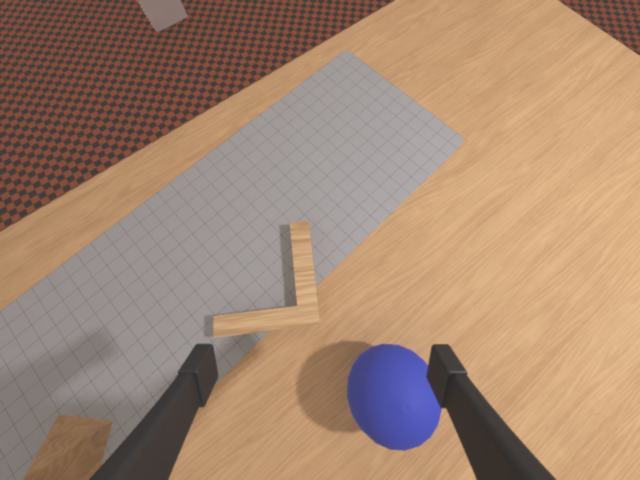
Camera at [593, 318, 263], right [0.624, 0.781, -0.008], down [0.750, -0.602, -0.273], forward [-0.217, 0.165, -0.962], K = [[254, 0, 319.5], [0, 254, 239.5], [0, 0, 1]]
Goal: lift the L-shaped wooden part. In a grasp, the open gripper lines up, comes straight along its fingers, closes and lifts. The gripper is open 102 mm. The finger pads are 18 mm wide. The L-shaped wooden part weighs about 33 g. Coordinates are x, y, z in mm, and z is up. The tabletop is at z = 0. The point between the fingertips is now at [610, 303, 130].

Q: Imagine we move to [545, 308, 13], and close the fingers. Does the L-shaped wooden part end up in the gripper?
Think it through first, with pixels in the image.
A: Open fingertips: [232, 278] and [336, 278]
Their height above the table: 13 mm
Way in: clear.
The fingers overlap it by 9 mm from their tips.
Width at the pads: 21 mm
Once gripped, the pads press on it about 5° from head-on.
Weight: about 33 g
Center of mass: [284, 292]
The pads can hold that.
Answer: Yes
